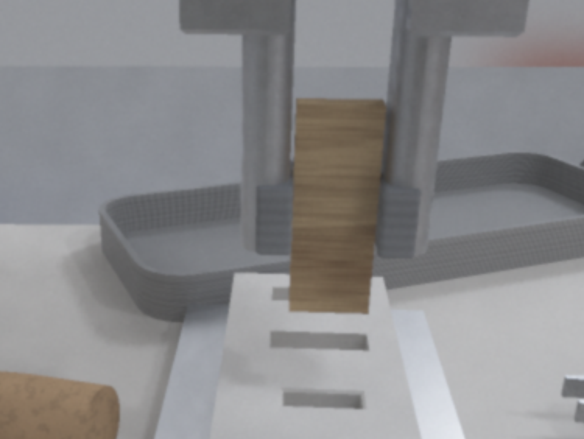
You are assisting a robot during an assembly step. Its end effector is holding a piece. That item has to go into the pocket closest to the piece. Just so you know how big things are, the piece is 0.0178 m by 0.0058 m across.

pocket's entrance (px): [322, 398]
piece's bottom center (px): [328, 307]
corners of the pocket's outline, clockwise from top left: [283, 389], [361, 392], [363, 407], [282, 404]
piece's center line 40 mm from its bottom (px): [338, 132]
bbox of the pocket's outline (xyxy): [282, 389, 363, 407]
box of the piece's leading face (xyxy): [288, 301, 368, 314]
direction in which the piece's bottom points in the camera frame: [0.00, 0.89, 0.45]
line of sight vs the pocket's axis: 58°
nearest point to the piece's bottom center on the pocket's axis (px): [328, 306]
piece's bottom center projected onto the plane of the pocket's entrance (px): [322, 399]

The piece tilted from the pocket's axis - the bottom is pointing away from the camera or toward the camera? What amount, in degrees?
0°

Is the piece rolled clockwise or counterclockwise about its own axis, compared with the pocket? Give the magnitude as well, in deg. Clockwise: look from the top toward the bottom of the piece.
0°

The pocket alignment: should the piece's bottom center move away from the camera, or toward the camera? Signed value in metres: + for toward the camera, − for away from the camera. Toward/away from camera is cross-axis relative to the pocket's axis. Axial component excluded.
-0.0005

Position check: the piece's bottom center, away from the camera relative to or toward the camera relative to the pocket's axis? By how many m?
toward, 0.0005 m
